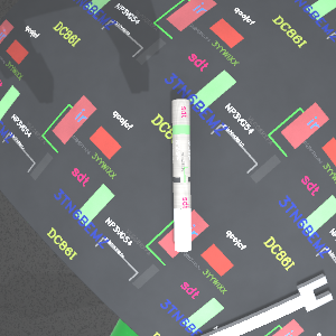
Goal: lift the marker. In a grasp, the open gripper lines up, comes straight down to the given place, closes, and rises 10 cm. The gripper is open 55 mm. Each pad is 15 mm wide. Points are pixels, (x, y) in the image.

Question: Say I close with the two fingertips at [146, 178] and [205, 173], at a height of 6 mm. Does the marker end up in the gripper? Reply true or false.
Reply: true
